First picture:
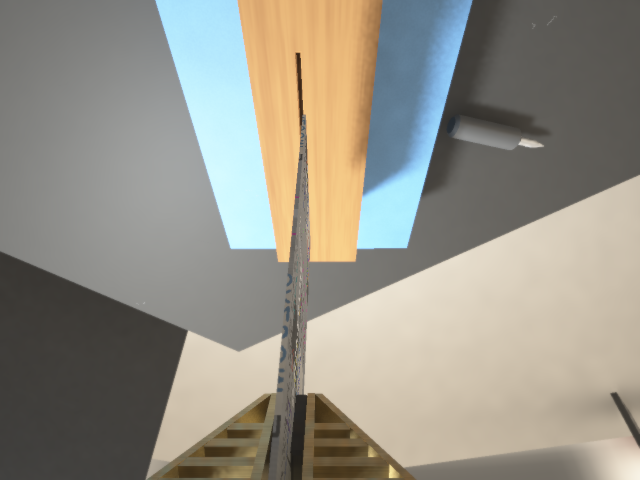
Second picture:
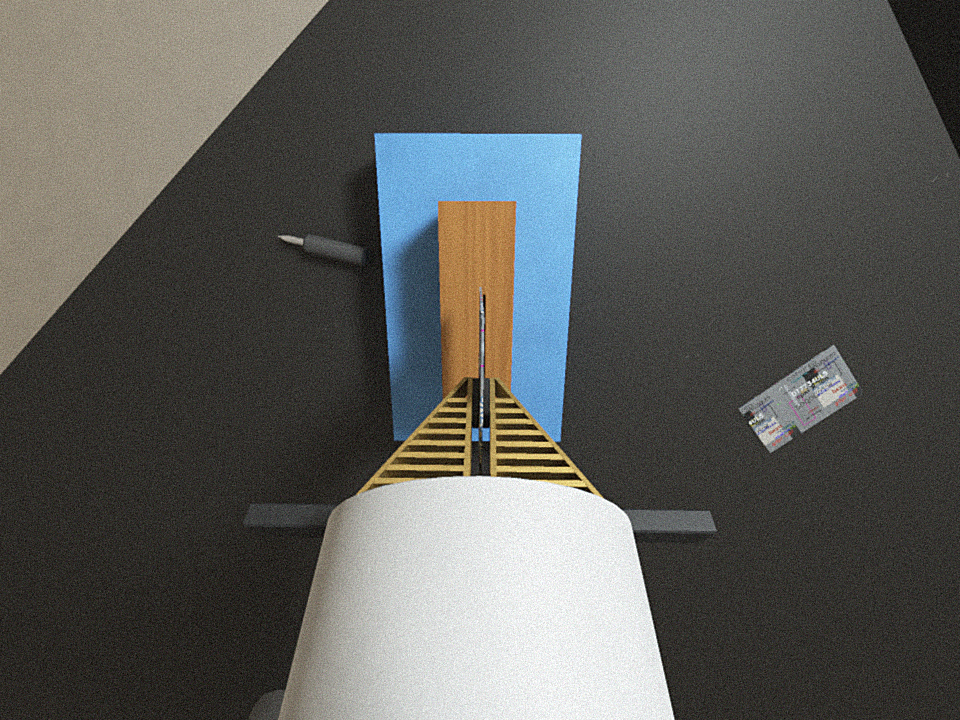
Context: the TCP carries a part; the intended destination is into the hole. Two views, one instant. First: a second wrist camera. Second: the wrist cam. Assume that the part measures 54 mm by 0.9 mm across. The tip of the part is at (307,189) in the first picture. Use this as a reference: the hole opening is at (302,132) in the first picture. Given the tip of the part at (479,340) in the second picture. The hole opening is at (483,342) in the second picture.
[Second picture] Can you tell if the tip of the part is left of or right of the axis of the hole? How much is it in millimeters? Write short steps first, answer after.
Tip at (479,340), hole at (483,342)
Gap along the axis ≈ 24.1 mm
Pushed straight in, it lands at (479,330)
Its miss has a component of 3.9 px left
Scale that way ≈ 1.76 px/mm
Offset = 3.9 / 1.76 = 2.2 mm
Answer: 2.2 mm left
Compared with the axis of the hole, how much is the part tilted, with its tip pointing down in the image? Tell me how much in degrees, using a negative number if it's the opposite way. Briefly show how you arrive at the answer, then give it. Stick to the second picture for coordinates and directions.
Tip at (479,340)
50 mm back along its center line: (480,370)
If it were straight, that would be at (479,371)
The difference has a component of 1.0 px up in the image
At about 2.45 px/mm, that's 1.0 / 2.45 = 0.4 mm
Its tail end leans asin(0.4 / 50) = 0° that way
Answer: 0
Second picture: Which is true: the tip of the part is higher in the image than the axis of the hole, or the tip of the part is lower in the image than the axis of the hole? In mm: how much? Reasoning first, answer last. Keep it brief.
Tip at (479,340), hole at (483,342)
Gap along the axis ≈ 24.1 mm
Pushed straight in, it lands at (479,330)
Its miss has a component of 12.2 px up in the image
Scale that way ≈ 1.71 px/mm
Offset = 12.2 / 1.71 = 7.1 mm
Answer: 7.1 mm higher
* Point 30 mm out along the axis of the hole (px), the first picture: (298,183)
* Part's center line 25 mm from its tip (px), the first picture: (303,246)
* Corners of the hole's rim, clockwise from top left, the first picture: (296,56), (300,56), (306,188), (303,188)
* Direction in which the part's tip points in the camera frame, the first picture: [0.01, -0.74, 0.67]
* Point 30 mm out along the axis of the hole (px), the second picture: (484,357)
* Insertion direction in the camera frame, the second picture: [0.00, -0.29, 0.96]
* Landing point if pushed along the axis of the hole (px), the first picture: (309,149)
